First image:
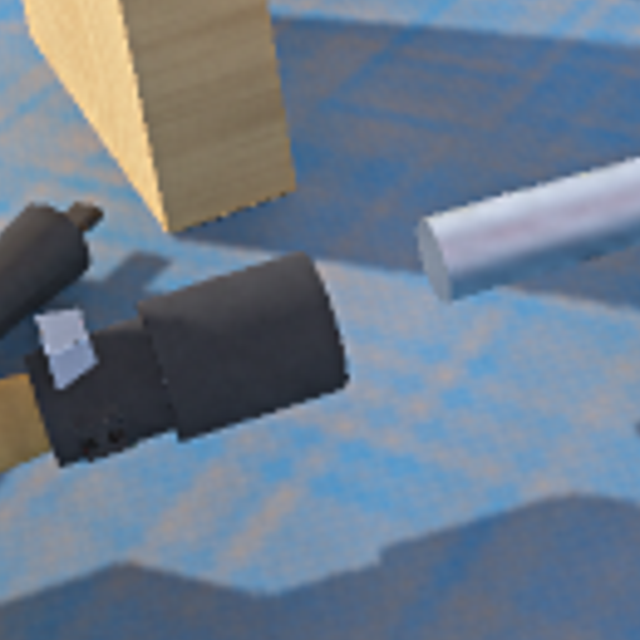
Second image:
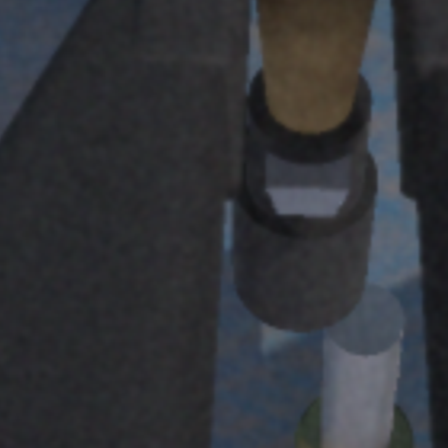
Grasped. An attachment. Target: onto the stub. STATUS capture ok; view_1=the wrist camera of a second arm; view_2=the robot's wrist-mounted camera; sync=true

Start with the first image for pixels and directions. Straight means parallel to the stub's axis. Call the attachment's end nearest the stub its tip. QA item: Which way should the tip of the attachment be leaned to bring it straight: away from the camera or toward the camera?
The tip should be leaned 2° away from the camera.
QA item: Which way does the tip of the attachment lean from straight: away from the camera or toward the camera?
The tip leans 2° toward the camera.
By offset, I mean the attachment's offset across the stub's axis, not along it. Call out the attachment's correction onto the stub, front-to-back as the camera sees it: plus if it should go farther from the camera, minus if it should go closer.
+7 mm
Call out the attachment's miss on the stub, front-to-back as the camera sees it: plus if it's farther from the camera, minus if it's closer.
-7 mm
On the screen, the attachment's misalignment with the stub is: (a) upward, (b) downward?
(b) downward
